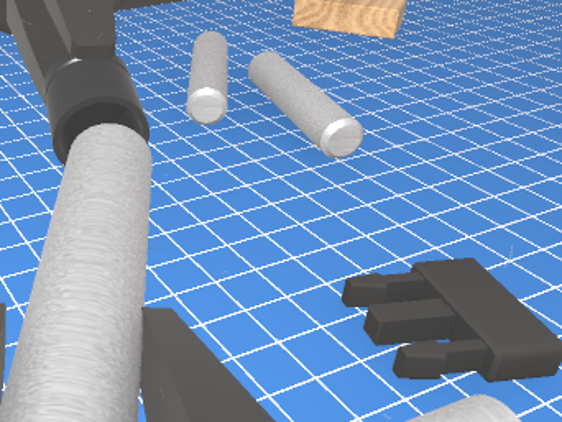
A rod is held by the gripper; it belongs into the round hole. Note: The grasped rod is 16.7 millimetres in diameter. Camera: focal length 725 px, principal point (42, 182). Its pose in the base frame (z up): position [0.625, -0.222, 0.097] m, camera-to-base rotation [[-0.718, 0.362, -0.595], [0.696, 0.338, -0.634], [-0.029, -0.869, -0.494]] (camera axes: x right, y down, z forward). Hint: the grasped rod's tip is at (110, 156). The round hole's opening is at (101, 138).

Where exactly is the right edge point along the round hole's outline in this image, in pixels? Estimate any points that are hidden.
(142, 127)
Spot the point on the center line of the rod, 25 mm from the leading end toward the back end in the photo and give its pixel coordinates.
(99, 223)
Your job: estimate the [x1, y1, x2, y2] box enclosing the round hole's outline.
[59, 102, 142, 172]
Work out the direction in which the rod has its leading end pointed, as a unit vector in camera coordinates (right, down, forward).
[0.16, -0.49, 0.86]
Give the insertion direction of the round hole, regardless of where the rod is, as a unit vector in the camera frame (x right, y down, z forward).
[-0.09, -0.60, 0.80]
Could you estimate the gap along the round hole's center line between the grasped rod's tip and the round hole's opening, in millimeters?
10.5
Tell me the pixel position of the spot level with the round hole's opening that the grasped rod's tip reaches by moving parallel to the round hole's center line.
(102, 128)
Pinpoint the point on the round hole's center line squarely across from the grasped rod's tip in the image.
(108, 167)
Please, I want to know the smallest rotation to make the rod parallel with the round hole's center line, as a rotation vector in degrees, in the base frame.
[-5, 6, 14]
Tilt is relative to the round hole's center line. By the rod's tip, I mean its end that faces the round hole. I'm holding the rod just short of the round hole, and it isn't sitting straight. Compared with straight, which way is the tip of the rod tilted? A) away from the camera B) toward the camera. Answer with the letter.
A
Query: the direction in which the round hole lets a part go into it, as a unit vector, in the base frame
[-0.63, -0.77, 0.13]
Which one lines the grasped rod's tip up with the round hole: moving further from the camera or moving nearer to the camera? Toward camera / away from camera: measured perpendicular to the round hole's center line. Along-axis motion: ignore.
further
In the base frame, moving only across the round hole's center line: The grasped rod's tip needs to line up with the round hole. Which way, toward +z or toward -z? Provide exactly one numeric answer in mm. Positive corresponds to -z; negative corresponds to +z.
2.5
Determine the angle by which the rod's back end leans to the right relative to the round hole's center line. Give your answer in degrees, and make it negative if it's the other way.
-11.4
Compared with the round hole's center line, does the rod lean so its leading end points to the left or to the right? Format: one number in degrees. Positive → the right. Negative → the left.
11.4
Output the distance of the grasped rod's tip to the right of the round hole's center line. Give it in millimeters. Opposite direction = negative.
0.9
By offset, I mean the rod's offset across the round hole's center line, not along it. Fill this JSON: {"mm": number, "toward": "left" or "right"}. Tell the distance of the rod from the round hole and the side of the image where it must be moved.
{"mm": 0.9, "toward": "left"}
